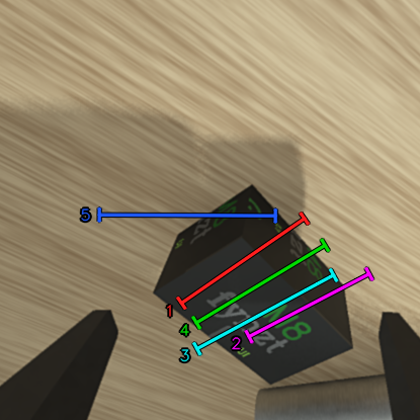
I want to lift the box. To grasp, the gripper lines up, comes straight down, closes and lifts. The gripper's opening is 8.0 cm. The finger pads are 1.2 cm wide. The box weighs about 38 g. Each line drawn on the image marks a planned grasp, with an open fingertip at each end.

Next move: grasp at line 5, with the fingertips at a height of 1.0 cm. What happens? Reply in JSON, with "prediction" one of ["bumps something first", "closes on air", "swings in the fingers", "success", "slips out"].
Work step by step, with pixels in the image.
Open fingertips: (99, 214) and (275, 215)
Way in: a finger hits the box at (273, 270).
Answer: {"prediction": "bumps something first"}
